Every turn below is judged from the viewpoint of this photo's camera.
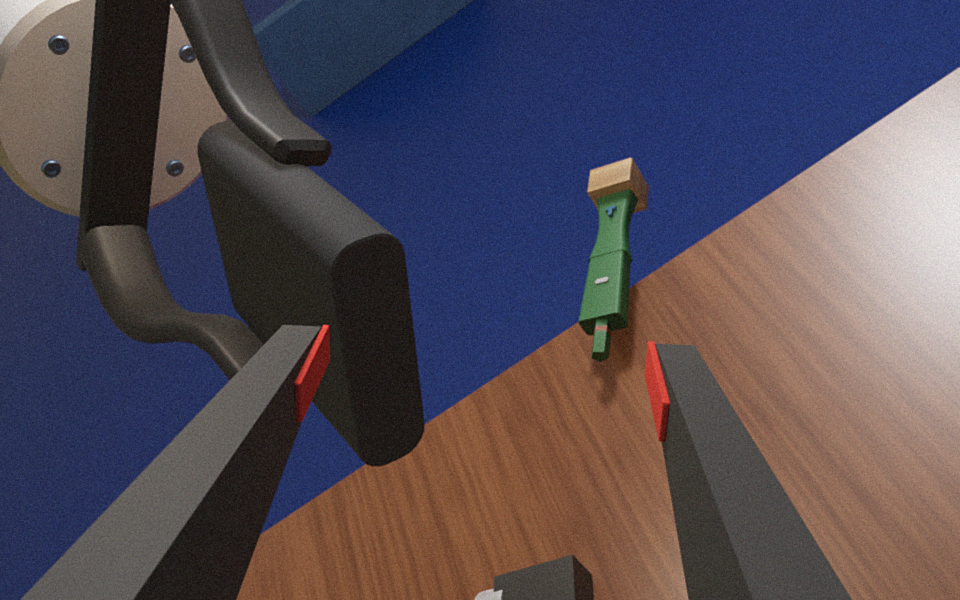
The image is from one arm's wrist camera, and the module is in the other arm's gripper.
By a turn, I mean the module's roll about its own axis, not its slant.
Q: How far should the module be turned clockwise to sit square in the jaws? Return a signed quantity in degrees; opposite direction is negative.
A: +18
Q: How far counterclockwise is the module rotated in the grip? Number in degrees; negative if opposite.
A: +18
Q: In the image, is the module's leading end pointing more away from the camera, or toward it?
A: toward
